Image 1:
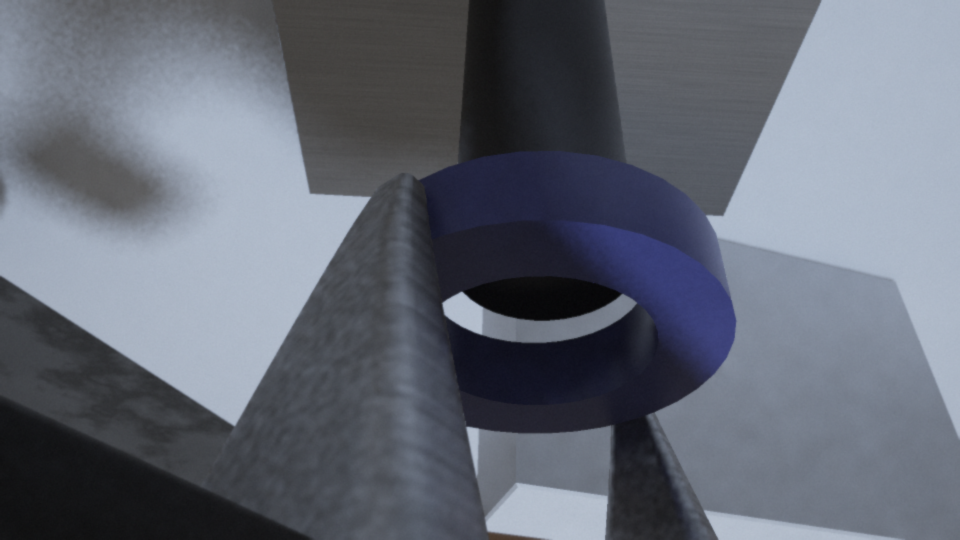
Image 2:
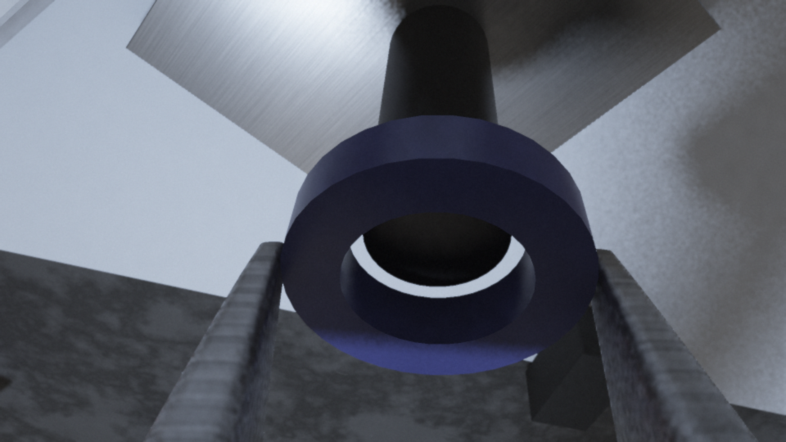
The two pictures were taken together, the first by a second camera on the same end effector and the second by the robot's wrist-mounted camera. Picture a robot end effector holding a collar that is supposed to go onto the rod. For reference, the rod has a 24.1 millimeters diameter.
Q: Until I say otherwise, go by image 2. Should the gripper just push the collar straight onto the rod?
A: Yes. It's lined up and straight, so guide it straight on.
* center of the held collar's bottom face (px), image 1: [535, 282]
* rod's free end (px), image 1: [544, 268]
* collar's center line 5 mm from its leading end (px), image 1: [536, 314]
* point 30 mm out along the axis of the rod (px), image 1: [551, 496]
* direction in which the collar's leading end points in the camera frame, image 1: [0.02, -0.79, 0.62]
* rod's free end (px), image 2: [436, 237]
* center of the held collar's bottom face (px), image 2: [437, 238]
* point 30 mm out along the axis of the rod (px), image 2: [434, 402]
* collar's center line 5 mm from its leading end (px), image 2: [436, 261]
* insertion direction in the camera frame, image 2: [0.06, -0.67, 0.74]
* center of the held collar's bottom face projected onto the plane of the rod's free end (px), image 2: [437, 230]
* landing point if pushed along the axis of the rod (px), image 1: [535, 271]
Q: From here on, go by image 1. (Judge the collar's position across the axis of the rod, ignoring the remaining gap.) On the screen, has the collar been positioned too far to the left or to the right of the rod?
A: It has been positioned too far to the left.
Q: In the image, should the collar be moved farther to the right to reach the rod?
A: Yes
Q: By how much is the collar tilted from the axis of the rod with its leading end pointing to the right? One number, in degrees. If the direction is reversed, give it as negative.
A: 0
